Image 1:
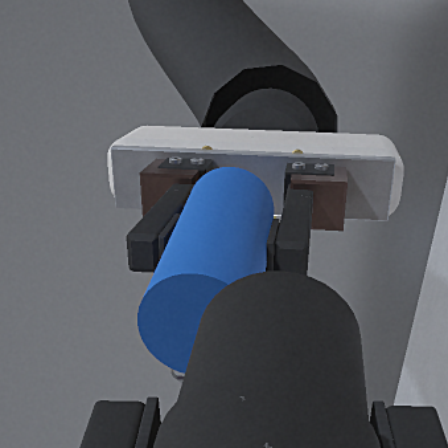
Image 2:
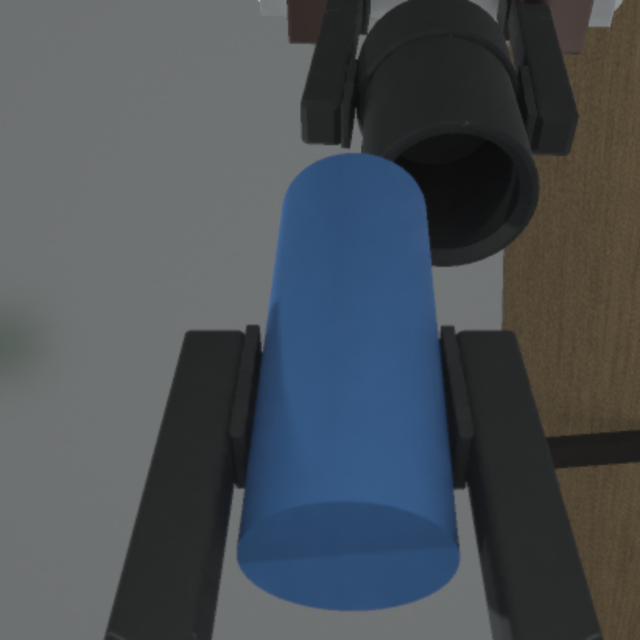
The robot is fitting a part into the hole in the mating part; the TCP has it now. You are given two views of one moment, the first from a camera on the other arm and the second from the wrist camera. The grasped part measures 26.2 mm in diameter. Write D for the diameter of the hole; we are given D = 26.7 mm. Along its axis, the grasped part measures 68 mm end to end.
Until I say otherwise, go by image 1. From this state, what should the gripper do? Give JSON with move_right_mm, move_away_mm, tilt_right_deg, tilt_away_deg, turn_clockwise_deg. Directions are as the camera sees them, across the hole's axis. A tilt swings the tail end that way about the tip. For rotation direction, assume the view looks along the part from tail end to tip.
{"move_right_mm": 17.8, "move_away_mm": -4.9, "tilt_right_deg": 0, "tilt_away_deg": 0, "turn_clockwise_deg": 0}
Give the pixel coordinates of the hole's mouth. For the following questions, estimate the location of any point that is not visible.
(278,343)
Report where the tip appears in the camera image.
(196,327)
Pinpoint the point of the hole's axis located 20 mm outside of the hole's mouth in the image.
(283,296)
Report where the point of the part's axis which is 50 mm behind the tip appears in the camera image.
(224,233)
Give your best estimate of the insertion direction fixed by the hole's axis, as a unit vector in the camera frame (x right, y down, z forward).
[-0.08, 0.59, -0.80]
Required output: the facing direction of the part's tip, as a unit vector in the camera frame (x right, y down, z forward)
[-0.08, 0.59, -0.80]
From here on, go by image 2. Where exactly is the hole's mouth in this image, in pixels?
(450,201)
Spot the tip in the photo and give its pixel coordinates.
(353,215)
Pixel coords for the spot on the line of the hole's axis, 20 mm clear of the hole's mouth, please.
(460,269)
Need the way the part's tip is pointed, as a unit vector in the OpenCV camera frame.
[0.02, -0.70, 0.71]
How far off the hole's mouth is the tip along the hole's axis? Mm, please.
7 mm
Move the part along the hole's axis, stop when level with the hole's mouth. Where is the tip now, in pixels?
(354,191)
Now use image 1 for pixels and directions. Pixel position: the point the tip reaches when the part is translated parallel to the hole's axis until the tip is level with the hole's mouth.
(190,346)
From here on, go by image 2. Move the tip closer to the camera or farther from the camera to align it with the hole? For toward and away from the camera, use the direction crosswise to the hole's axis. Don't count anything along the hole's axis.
Farther
